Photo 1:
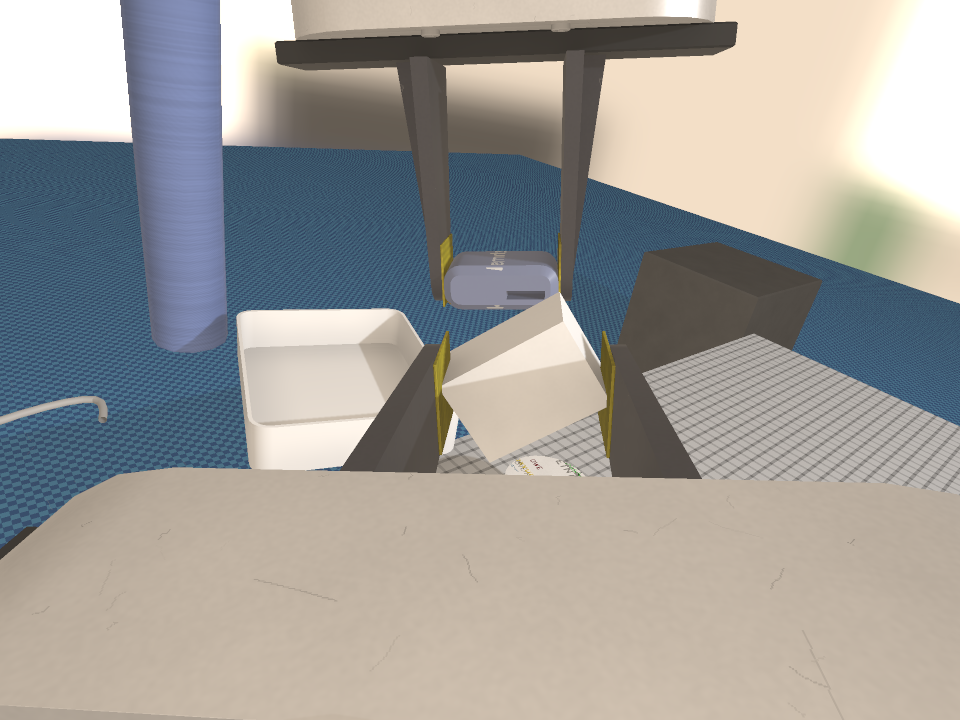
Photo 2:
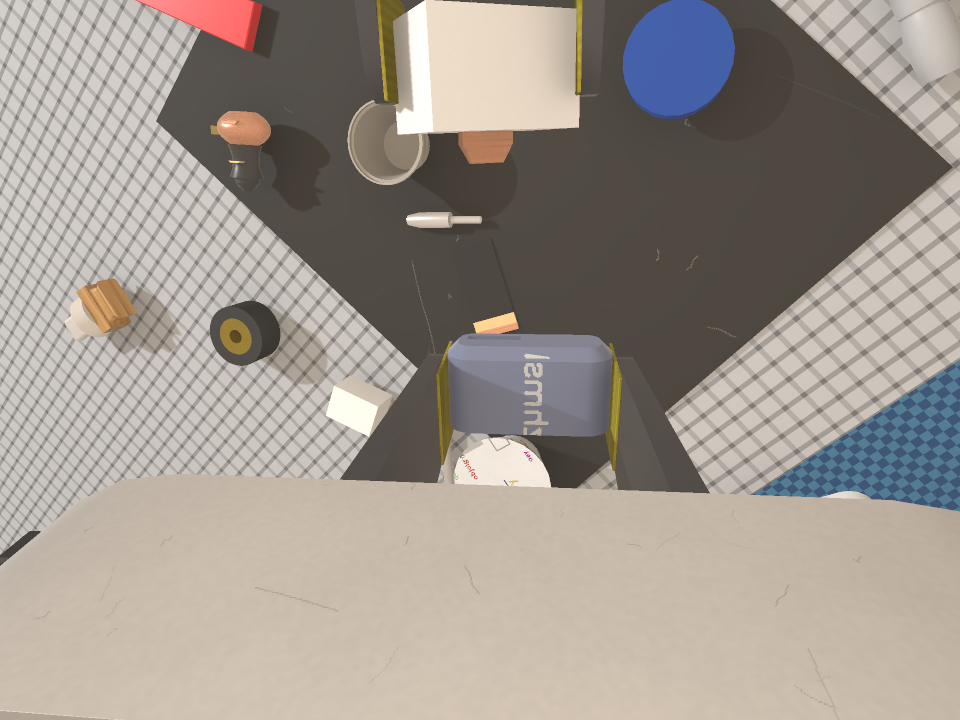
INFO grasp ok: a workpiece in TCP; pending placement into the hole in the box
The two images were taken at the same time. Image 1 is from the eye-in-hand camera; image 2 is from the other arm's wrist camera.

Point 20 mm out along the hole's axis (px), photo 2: [493, 247]
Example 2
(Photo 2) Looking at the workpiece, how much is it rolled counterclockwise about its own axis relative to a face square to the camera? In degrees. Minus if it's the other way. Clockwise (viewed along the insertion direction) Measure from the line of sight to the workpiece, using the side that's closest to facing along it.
25
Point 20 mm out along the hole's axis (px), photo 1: [523, 318]
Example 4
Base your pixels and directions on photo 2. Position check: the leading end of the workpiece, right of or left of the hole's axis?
Left
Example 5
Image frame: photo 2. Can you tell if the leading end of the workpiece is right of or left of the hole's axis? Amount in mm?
1.2 mm left
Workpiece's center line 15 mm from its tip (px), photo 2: [484, 83]
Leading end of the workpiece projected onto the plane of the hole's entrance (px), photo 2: [488, 335]
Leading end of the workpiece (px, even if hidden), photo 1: [526, 348]
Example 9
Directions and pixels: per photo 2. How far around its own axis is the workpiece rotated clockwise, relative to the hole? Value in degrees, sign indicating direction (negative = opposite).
-30
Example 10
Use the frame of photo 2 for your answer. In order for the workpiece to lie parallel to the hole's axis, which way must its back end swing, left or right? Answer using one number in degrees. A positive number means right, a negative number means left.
1
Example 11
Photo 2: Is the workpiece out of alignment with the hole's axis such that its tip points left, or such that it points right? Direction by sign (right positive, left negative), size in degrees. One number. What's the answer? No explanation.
1
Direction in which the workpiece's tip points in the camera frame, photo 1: [0.08, -0.39, 0.92]
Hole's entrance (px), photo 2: [494, 337]
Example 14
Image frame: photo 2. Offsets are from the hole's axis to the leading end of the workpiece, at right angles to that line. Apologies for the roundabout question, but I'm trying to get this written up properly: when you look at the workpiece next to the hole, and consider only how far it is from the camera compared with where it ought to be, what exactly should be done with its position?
Move it closer to the camera
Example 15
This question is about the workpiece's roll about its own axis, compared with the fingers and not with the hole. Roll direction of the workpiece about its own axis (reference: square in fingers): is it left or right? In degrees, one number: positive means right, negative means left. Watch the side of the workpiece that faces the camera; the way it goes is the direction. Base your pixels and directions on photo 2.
30
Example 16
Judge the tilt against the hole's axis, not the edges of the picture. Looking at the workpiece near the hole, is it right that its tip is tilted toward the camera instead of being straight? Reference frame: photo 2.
No
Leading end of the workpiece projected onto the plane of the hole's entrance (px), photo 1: [530, 300]
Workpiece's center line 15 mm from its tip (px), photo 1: [525, 373]
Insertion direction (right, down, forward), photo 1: [0.10, -0.42, 0.90]
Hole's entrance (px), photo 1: [525, 295]
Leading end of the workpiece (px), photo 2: [486, 163]
